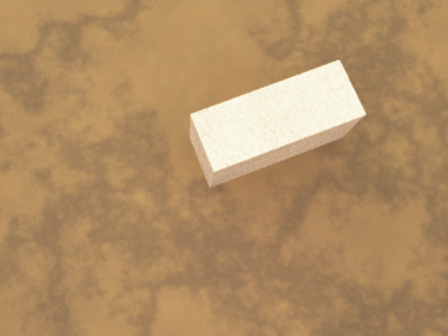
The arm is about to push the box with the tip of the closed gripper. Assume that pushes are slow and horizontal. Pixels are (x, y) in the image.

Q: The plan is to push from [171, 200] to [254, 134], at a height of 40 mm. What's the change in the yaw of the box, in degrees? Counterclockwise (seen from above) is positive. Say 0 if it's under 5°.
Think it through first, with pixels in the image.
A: In the image, it goes mostly right.
The center of mass is at [271, 126]. Projected to the push's height, it's at [276, 118].
The push's line passes through the center of mass.
Pushing right, through the center of mass, slides it with almost no turn.
Answer: 0
